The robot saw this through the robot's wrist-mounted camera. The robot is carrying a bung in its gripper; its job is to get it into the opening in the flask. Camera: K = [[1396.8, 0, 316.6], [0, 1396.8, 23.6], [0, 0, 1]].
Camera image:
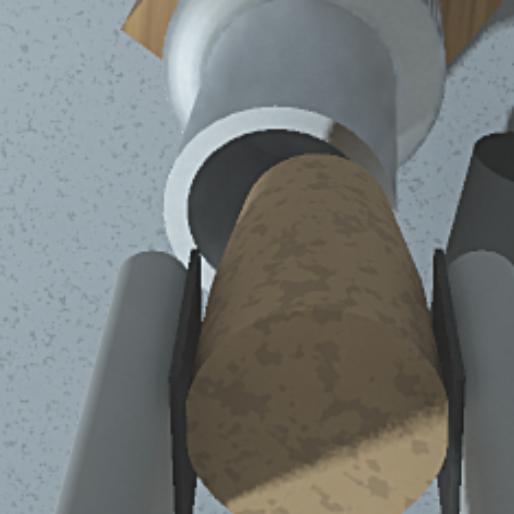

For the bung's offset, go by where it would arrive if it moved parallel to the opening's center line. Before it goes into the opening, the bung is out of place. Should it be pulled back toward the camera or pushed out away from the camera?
Pushed out
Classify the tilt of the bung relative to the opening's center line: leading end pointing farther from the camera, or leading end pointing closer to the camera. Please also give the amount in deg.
2° farther
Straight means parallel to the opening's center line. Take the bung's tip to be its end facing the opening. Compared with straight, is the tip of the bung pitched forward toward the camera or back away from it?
The tip is pitched back away from the camera.
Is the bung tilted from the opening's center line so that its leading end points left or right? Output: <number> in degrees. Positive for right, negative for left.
-3
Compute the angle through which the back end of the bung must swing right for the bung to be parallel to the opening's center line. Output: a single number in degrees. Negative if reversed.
-3
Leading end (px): (317, 221)
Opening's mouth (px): (279, 214)
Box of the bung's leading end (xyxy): [243, 153, 391, 287]
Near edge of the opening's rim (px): (291, 129)
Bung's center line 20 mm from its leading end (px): (317, 310)
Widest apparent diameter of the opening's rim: 186 px
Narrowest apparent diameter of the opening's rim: 165 px
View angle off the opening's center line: 28°
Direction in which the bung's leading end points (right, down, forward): [0.00, -0.32, 0.95]
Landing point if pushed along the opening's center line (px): (321, 181)
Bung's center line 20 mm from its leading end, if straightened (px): (306, 314)
